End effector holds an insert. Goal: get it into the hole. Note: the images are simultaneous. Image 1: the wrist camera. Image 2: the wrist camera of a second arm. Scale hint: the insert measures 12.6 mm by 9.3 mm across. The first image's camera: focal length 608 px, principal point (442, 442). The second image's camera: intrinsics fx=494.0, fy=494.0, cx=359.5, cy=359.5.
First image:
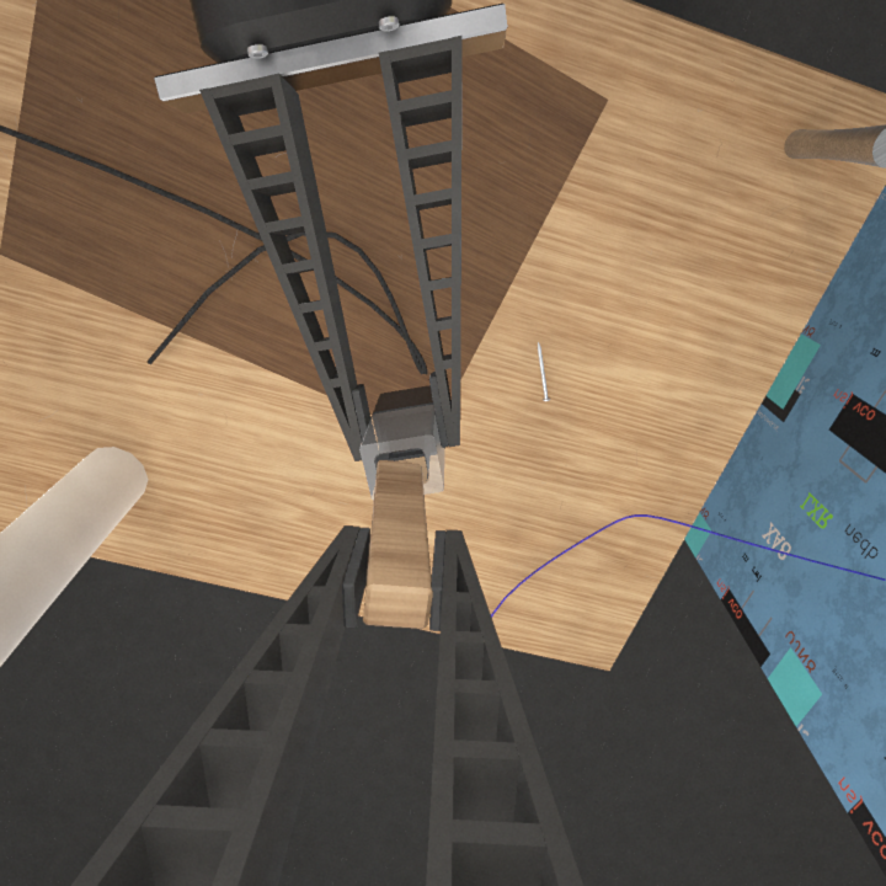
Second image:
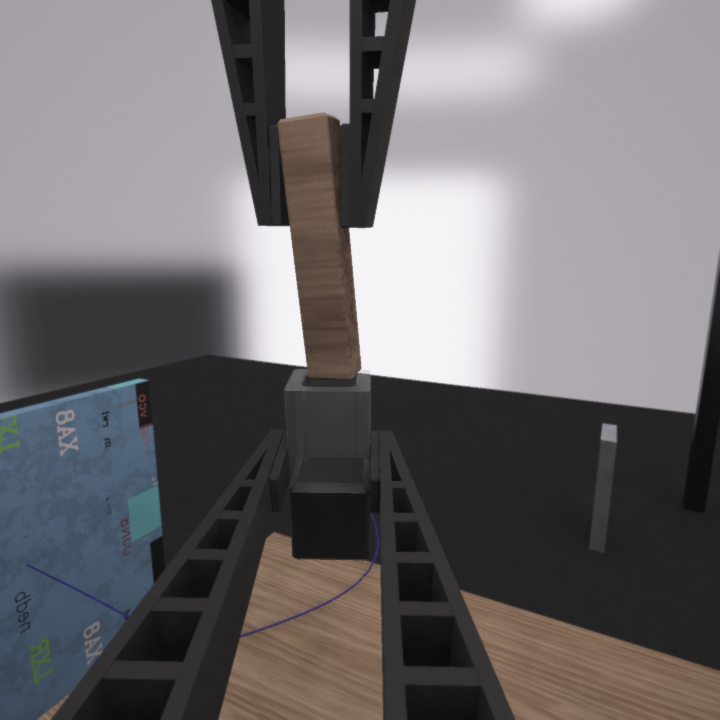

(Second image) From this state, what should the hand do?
Swing the insert's tail end 5° right, pivoting on its leading end. Roll it 18° counterclockwise, as seen from its tail end. Move the insert 1 mm left and 1 mm towards the camera. Then slide it straight in.
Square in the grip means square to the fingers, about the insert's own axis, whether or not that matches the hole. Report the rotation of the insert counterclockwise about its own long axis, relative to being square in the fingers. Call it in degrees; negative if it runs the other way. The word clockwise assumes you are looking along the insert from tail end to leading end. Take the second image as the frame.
-6
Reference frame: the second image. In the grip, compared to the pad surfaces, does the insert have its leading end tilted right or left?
Right
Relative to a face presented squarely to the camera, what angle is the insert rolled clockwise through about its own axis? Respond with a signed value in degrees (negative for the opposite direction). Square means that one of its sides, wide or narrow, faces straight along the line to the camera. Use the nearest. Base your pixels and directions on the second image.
+24
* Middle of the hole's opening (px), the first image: (402, 469)
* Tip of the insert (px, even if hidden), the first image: (398, 475)
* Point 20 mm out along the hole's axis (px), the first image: (396, 501)
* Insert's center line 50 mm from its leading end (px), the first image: (397, 572)
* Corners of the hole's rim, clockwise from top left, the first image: (374, 455), (422, 448), (429, 481), (382, 488)
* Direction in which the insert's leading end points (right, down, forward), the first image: [-0.07, -0.36, 0.93]
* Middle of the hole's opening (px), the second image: (329, 379)
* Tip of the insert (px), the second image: (335, 375)
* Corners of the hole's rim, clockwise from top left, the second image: (306, 373), (356, 373), (355, 386), (300, 386)
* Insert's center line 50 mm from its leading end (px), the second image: (314, 176)
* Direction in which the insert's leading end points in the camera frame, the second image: [0.09, 0.95, 0.28]
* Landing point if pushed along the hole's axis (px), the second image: (335, 377)
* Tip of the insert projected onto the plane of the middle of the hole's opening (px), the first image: (398, 474)
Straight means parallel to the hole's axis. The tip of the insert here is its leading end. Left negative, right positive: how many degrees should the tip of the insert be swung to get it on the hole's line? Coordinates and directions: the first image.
4°
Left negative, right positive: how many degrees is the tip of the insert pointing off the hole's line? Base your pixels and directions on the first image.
-4°
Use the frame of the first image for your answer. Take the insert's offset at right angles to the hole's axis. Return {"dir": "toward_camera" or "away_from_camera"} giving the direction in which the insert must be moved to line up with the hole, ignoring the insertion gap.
{"dir": "toward_camera"}
